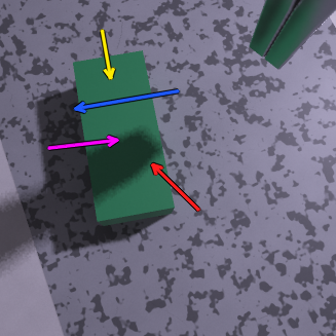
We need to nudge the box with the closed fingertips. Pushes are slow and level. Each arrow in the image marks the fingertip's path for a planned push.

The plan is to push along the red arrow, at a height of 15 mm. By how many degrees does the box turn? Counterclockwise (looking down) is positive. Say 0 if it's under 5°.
-20
